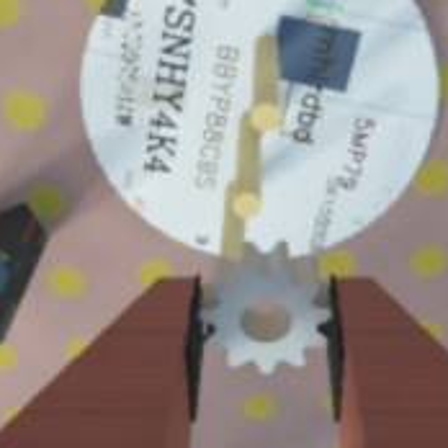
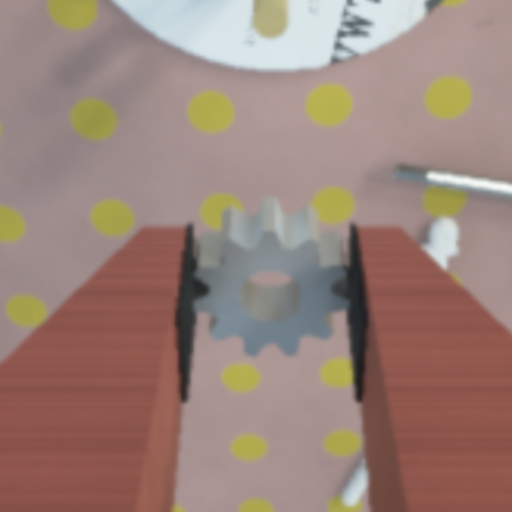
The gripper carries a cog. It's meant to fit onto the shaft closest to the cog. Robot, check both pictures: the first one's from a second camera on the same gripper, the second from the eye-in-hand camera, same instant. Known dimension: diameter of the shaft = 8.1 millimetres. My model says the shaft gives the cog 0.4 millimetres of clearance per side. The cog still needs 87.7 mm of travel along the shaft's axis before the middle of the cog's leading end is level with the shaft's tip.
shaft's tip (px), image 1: (266,118)
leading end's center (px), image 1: (266,293)
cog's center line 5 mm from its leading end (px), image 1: (266,309)
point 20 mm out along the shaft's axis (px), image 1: (266,148)
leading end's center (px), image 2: (270,261)
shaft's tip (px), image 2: (270,21)
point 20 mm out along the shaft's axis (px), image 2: (270,58)
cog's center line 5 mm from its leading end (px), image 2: (270,282)
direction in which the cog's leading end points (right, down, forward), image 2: [0.00, -0.55, 0.83]
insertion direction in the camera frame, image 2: [0.00, -0.55, 0.83]
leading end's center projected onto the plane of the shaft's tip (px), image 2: (270,33)
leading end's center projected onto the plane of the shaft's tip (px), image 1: (265,108)

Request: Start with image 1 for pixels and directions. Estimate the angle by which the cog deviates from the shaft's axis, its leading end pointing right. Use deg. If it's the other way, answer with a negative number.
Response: 0

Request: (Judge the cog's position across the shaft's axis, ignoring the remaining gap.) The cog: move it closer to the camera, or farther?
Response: Farther

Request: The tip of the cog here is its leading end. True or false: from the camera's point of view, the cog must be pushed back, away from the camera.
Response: True

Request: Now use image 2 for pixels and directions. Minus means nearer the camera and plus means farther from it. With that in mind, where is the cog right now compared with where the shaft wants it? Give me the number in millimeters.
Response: +3 mm

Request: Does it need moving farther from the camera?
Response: No.
